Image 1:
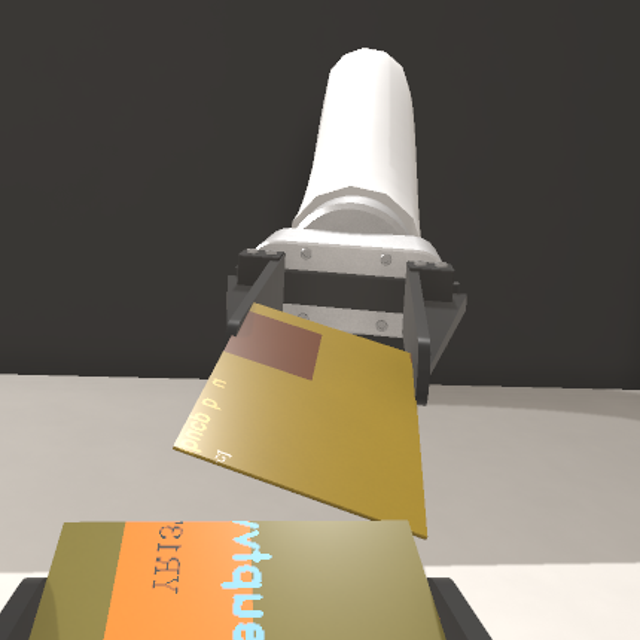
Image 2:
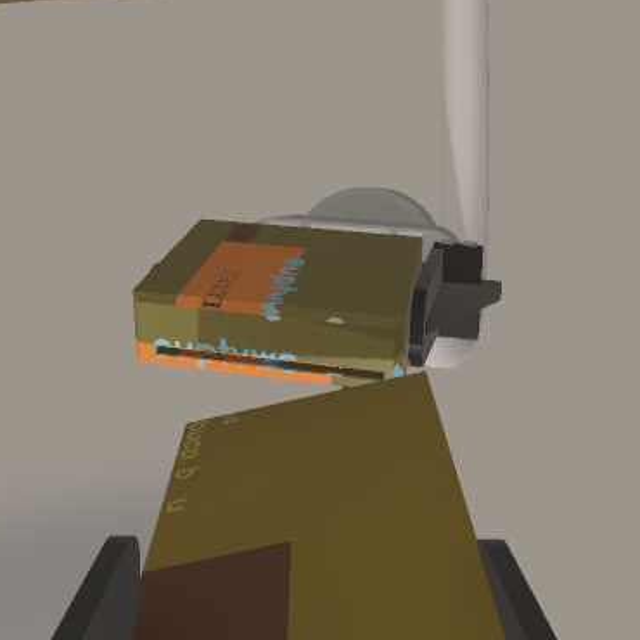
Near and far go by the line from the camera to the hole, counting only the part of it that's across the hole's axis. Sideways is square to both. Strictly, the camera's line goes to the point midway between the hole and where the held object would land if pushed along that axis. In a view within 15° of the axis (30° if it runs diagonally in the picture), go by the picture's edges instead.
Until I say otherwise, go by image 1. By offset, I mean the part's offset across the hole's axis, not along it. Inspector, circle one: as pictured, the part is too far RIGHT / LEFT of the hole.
Right
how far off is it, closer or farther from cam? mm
closer, 1.4 mm
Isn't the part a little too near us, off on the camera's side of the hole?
Yes
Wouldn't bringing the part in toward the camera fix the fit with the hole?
No
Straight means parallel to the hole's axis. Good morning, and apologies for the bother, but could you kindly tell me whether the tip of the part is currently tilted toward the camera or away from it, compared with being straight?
Toward
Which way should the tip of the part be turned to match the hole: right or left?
Right
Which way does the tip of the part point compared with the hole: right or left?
Left
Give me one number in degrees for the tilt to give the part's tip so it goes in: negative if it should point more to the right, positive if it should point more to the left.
-12°
